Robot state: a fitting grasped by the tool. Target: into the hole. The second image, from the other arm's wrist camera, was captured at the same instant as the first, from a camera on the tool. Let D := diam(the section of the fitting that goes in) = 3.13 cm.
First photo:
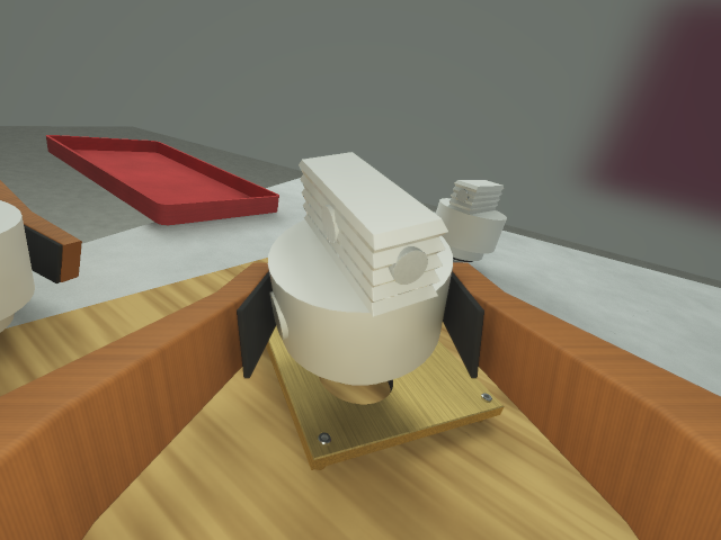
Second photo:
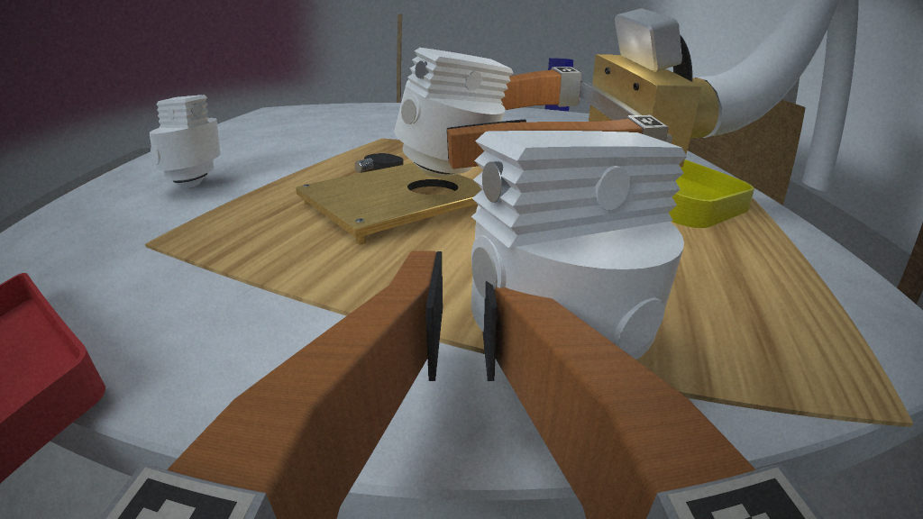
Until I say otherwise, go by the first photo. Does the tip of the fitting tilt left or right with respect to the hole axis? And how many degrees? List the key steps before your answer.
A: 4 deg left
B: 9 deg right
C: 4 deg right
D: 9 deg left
Tip at (360, 356)
50 mm back along its center line: (360, 253)
If it were straight, that would be at (389, 242)
The difference has a component of 24.6 px left
At about 3.0 px/mm, that's 24.6 / 3.0 = 8.2 mm
Its top leans asin(8.2 / 50) = 9° that way, so its tip points right
Answer: B
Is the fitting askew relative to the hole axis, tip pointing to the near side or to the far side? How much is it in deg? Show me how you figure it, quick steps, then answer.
If it were straight, the fitting would be seen about 53° from end-on
It's seen about 40° from end-on
Its top leans 53 - 40 = 13° to the near side, so its tip points to the far side
Answer: Far side, 13 deg
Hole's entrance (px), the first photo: (356, 374)
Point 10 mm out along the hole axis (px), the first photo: (360, 355)
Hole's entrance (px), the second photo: (432, 186)
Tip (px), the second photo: (433, 172)
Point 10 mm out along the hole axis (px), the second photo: (433, 171)
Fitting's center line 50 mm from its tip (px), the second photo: (456, 95)
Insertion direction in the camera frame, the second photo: [-0.04, 0.88, 0.46]
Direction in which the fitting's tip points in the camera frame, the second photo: [-0.29, 0.77, 0.56]
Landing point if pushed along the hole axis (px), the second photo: (432, 186)
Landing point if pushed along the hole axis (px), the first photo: (355, 374)
